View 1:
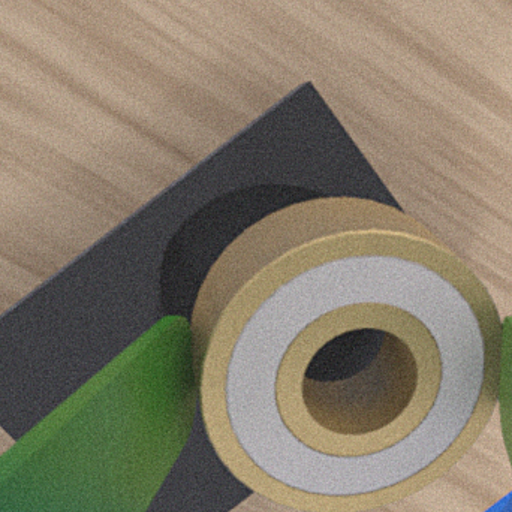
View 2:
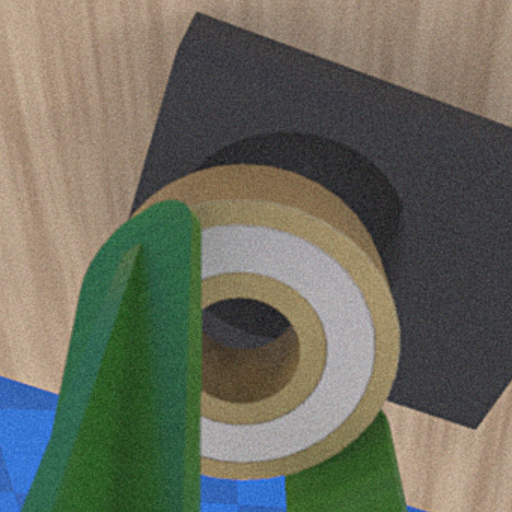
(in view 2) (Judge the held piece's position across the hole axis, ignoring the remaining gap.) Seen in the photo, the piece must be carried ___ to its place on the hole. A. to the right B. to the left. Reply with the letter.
A

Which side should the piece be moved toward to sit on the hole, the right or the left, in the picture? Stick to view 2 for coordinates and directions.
right

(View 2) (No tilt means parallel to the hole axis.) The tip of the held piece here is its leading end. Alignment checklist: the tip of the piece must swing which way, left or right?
right

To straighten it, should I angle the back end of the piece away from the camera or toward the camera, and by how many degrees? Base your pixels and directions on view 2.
Away from the camera, 10 degrees

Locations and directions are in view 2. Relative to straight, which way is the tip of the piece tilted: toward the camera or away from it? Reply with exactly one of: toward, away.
away

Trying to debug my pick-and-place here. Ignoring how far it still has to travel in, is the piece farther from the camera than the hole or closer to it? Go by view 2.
Closer
